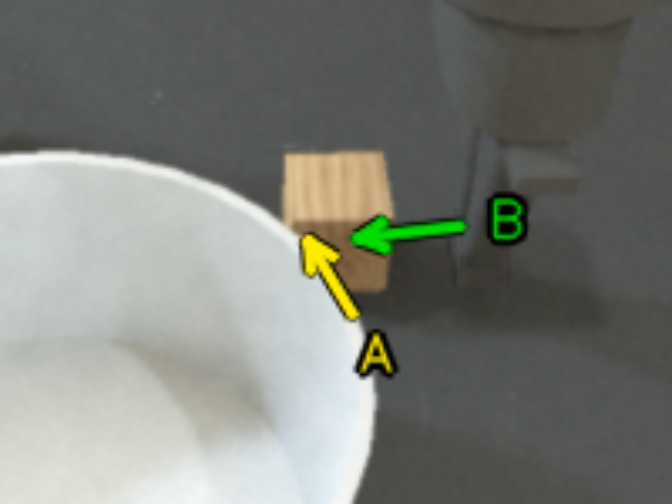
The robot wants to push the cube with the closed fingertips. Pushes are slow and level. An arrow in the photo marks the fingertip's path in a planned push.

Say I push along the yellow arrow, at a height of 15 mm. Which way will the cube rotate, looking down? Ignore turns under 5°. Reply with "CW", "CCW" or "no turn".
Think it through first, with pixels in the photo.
The push goes from (352, 314) to (308, 241).
In the photo, it goes mostly up.
The center of mass is at (335, 222).
The push's line passes left of the center of mass.
Pushing up, left of the center of mass, turns it clockwise.
Answer: CW
